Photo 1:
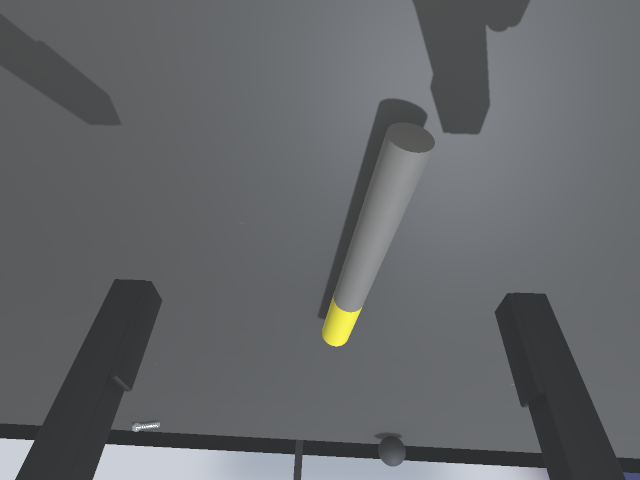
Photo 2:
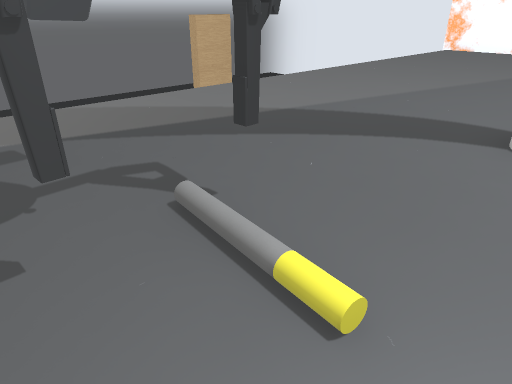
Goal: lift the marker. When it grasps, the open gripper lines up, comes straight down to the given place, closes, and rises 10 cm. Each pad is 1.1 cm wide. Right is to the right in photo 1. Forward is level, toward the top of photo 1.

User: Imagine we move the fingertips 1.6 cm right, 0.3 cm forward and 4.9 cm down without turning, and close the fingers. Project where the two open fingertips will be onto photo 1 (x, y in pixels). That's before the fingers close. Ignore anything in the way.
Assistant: (237, 178) and (512, 185)

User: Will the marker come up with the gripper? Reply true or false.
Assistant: true
